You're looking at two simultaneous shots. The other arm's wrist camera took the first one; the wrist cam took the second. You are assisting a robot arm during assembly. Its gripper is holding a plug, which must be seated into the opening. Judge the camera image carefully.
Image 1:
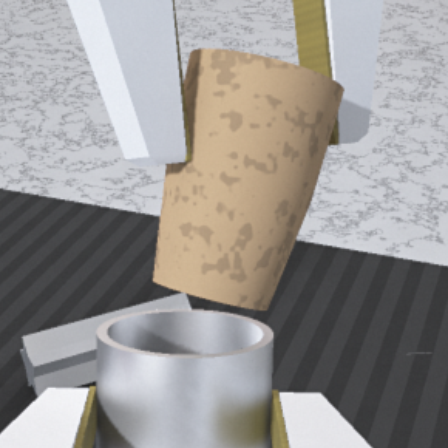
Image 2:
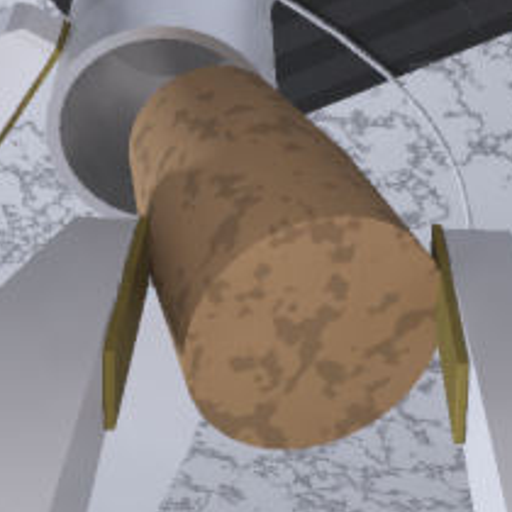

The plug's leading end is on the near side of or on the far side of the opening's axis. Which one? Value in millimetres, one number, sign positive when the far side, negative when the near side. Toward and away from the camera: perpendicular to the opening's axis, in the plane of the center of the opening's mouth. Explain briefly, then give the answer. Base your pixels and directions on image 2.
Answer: Image 2: tip at (209, 140), opening at (162, 131)
Image 1: tip at (210, 294), opening at (185, 331)
Let g be the gap along the axis, d the offset away from image 2's camera, and s the offset to the right in image 2
s ≈ 5.8 mm
In image 2 it looks 0.7 mm out along the axis: 0.5 g + 0.87 d - 0.03 s = 0.7
In image 1 it looks 6.2 mm out along the axis: 0.96 g - 0.24 d + 0.13 s = 6.2
Solving: g = 5.2 mm, d = -2.0 mm
=> -2.0
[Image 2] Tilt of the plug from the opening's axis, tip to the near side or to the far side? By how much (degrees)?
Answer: far side, 1°
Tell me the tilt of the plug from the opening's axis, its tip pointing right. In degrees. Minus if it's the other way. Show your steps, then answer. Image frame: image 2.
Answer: Tip at (209, 140)
30 mm back along its center line: (288, 284)
If it were straight, that would be at (207, 292)
The difference has a component of 81.2 px right
At about 9.91 px/mm, that's 81.2 / 9.91 = 8.2 mm
Its rear end leans asin(8.2 / 30) = 16° that way, so its tip points left
=> -16
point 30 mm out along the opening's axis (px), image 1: (187, 149)
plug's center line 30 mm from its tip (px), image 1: (253, 122)
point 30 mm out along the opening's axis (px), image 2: (151, 276)
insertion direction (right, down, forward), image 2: [-0.01, -0.38, 0.92]
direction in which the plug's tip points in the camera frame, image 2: [-0.28, -0.36, 0.89]
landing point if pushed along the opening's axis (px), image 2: (210, 119)
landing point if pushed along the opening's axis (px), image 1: (209, 324)
